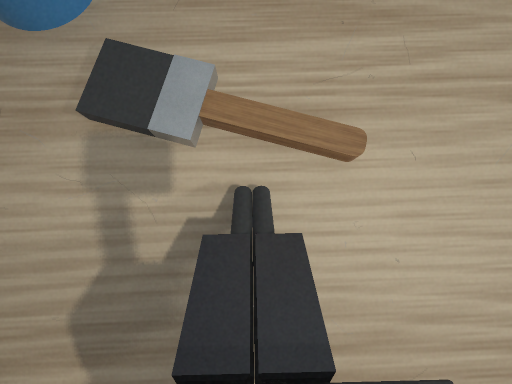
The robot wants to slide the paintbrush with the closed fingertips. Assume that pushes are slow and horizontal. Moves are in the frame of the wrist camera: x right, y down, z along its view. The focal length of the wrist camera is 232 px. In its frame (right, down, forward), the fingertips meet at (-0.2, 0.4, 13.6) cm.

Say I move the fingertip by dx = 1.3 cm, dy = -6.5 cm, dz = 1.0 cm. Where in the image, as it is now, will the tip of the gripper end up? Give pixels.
(272, 94)

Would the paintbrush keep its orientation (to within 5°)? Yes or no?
No
